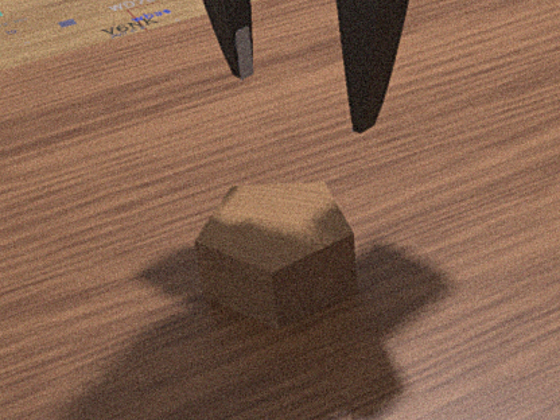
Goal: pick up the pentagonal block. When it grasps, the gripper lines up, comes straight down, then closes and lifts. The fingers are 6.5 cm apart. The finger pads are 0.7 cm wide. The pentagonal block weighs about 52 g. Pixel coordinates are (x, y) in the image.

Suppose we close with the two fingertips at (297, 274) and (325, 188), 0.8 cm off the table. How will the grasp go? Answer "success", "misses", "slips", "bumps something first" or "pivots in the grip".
bumps something first
